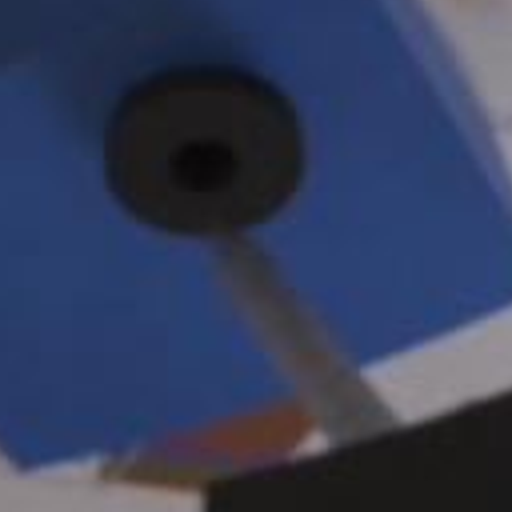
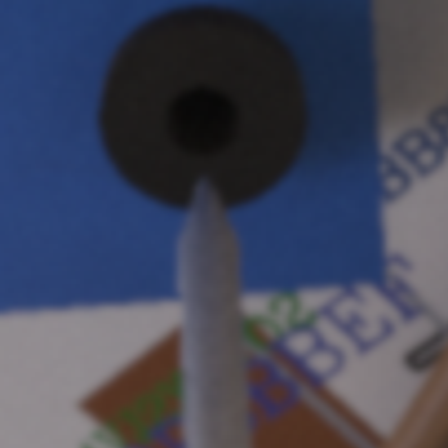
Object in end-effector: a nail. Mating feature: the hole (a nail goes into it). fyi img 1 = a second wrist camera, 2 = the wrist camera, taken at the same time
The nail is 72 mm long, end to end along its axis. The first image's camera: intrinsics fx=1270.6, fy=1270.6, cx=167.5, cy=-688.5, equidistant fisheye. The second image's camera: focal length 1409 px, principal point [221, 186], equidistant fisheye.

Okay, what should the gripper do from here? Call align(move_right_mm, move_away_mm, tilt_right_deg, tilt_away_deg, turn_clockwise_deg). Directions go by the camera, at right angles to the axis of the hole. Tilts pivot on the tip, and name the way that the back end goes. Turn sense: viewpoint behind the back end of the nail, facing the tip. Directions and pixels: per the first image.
align(-0.6, 0.7, -17, 9, 0)
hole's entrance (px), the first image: [204, 166]
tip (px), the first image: [212, 222]
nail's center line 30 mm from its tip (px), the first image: [326, 381]
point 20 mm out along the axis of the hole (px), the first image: [208, 286]
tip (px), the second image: [205, 178]
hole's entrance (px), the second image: [202, 121]
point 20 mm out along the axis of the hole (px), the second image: [198, 219]
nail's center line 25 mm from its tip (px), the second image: [215, 393]
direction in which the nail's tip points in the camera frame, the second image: [-0.04, -0.74, 0.67]
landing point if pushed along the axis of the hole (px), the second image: [207, 128]
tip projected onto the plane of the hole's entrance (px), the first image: [209, 161]
